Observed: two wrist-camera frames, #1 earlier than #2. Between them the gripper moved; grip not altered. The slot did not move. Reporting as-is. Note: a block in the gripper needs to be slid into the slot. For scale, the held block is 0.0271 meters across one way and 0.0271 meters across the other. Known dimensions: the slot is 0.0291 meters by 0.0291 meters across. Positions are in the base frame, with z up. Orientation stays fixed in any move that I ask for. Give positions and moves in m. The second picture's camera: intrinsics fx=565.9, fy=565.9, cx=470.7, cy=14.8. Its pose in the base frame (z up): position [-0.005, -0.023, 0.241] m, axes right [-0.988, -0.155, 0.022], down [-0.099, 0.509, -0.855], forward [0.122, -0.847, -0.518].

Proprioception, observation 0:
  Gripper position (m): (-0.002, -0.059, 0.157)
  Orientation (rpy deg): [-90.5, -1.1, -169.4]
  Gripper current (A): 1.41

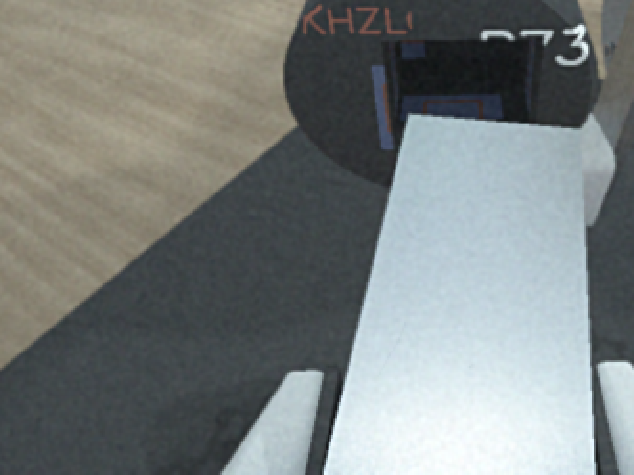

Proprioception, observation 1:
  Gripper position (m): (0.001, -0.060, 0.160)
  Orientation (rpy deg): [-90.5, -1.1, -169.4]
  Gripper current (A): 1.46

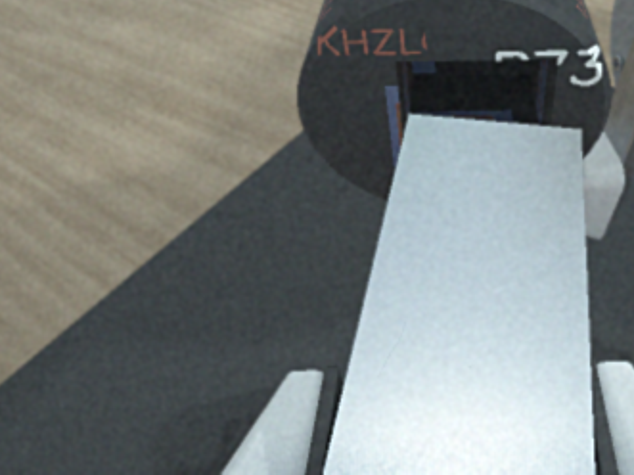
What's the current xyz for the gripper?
(0.001, -0.060, 0.160)
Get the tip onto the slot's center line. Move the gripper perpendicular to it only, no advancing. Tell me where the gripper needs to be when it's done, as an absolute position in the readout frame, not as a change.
(0.003, -0.060, 0.159)
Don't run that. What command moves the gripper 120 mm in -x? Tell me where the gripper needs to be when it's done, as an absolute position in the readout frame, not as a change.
(-0.119, -0.060, 0.160)
